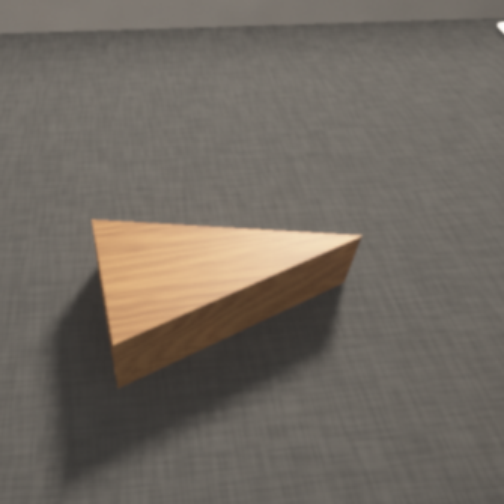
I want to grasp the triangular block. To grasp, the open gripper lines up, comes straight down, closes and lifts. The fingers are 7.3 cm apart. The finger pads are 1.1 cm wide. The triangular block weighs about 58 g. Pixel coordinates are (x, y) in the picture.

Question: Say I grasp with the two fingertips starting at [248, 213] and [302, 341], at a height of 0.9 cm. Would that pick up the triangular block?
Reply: Yes.
